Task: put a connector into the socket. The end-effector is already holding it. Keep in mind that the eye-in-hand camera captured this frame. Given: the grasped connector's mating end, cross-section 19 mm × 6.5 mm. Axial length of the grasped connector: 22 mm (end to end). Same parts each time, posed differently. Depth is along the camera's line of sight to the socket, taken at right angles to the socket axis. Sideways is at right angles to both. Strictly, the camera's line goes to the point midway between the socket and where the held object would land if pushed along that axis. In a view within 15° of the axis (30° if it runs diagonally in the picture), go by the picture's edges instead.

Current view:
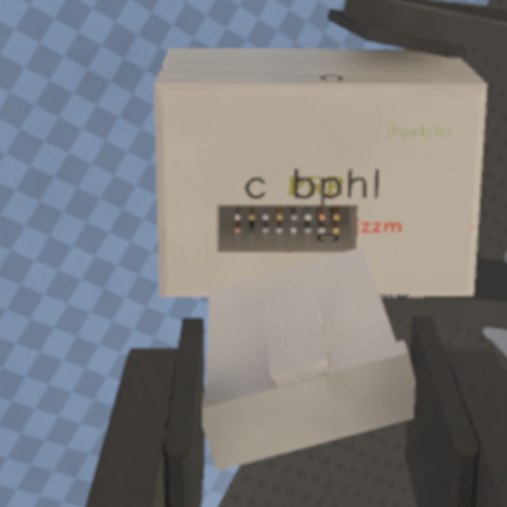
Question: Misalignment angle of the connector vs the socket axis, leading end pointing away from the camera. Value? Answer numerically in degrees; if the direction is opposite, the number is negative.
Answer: -0.3

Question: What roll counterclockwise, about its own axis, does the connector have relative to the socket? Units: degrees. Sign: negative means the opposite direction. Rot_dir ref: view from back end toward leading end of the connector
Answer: +15.1

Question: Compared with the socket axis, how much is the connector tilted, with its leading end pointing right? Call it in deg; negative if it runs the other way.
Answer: -2.1

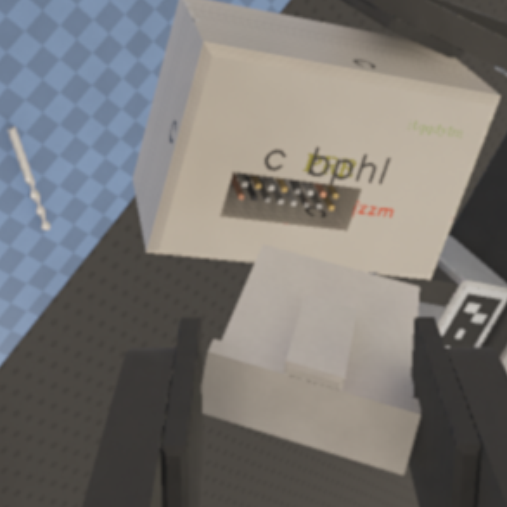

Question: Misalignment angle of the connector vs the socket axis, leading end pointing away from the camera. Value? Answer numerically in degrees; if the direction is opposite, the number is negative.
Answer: +16.8

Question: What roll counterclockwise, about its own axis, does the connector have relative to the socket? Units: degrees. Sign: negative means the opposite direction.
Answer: +5.7

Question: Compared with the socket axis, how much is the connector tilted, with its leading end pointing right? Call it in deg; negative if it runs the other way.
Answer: +20.9

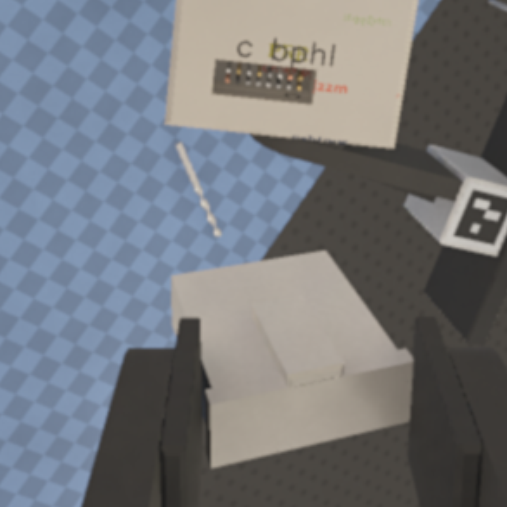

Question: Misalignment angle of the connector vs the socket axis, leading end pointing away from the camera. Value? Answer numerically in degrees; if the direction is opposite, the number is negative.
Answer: -2.2

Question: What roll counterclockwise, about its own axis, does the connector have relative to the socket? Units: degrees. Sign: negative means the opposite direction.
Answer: +6.3

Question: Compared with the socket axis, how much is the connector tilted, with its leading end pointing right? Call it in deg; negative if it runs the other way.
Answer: -16.9

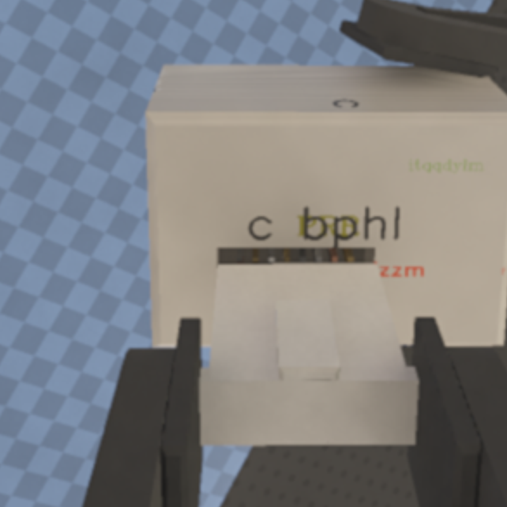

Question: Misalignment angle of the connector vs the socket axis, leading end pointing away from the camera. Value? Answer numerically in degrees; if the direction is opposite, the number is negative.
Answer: 0.0

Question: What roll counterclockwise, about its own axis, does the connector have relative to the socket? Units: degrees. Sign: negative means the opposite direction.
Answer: 0.0

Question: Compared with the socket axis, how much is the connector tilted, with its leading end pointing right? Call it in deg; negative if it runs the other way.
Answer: 0.0

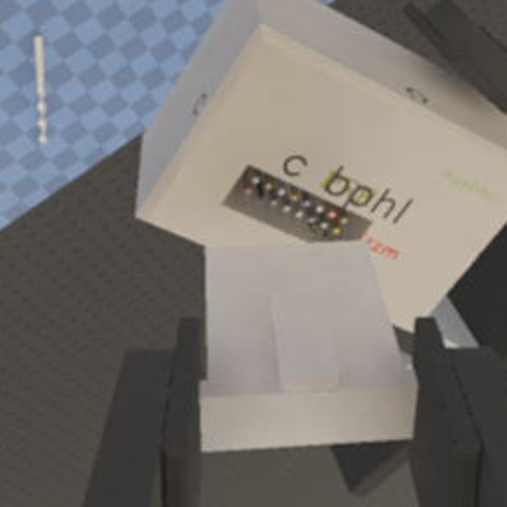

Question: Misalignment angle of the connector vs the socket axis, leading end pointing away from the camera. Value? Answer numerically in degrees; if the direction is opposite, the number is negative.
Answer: +1.0

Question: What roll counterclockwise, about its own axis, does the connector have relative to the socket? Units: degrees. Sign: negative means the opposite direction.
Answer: +30.6

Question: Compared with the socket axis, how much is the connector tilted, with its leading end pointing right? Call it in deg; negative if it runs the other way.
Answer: +0.2

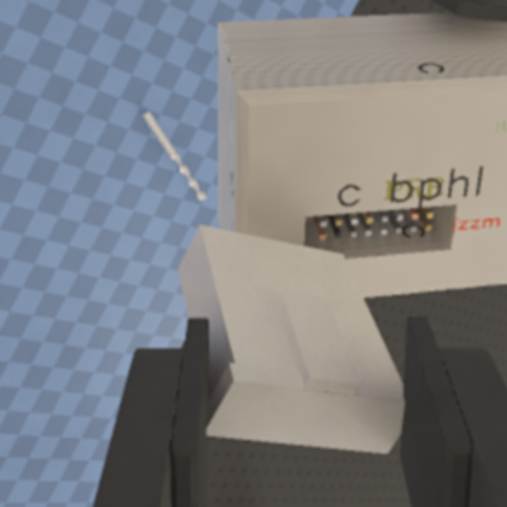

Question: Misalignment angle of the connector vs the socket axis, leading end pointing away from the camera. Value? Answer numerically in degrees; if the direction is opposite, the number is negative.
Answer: -4.8

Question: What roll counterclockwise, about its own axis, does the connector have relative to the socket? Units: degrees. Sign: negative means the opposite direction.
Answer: -23.2

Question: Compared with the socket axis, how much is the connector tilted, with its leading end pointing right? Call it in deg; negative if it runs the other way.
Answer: -3.3

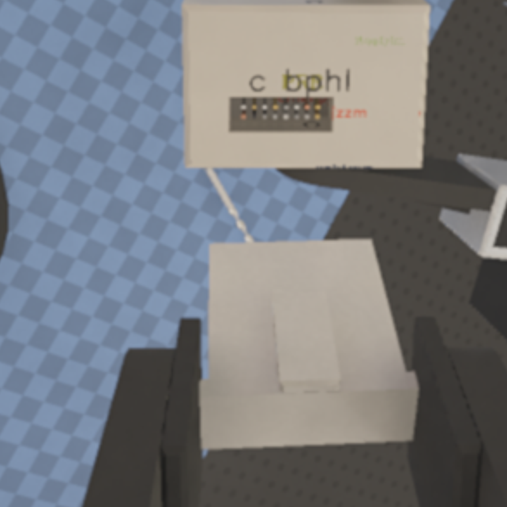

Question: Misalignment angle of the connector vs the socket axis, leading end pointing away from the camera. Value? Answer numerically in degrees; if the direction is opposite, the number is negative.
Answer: -11.7

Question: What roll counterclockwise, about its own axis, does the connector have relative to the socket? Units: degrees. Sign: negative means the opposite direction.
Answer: 0.0

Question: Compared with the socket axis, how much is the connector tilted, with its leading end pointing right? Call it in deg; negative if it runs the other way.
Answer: -1.5
